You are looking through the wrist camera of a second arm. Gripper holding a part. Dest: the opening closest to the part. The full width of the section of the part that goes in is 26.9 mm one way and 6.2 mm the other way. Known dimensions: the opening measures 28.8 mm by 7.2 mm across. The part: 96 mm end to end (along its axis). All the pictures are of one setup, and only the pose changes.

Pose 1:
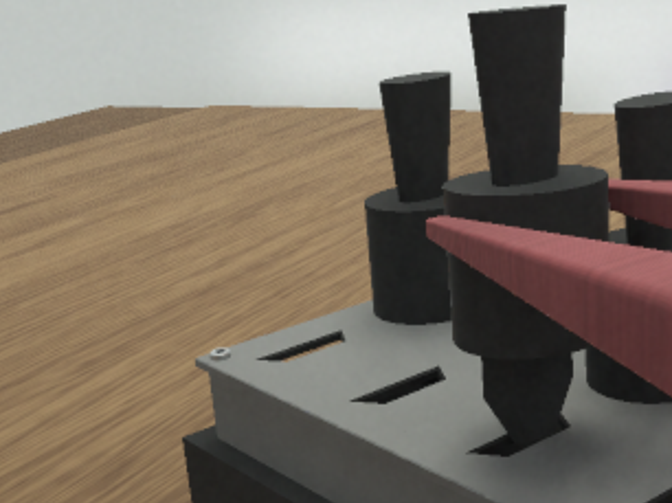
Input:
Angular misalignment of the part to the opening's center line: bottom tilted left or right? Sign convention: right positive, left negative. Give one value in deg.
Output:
0.5
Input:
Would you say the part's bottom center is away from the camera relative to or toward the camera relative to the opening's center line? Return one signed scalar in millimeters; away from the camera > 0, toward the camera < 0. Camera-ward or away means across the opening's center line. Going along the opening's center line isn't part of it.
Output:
-0.8

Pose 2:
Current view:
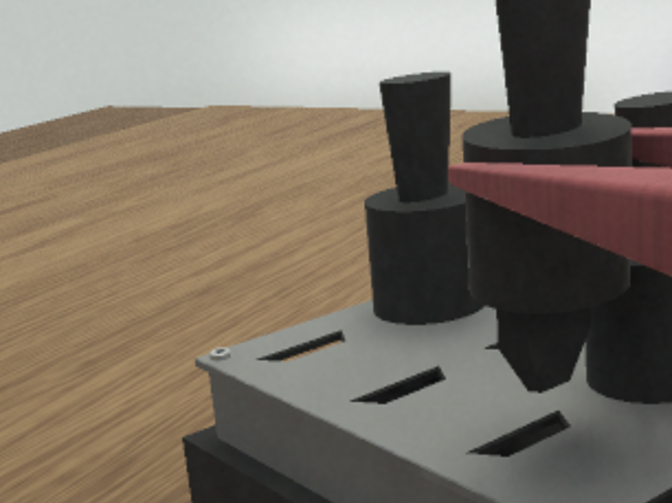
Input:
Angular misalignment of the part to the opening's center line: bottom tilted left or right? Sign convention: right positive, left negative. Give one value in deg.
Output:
-0.5
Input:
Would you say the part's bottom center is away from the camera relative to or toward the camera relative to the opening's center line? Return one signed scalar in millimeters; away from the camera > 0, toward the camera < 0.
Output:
3.6

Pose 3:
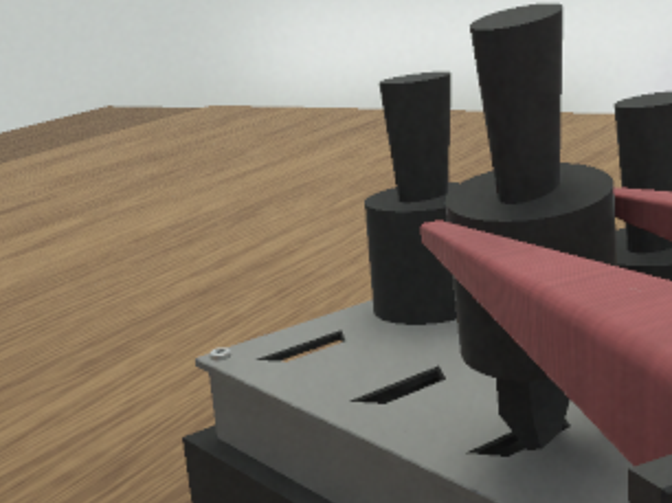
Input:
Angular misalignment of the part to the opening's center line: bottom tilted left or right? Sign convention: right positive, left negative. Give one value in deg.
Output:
1.8
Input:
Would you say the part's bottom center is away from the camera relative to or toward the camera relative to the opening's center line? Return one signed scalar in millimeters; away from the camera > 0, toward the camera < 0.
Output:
-3.1
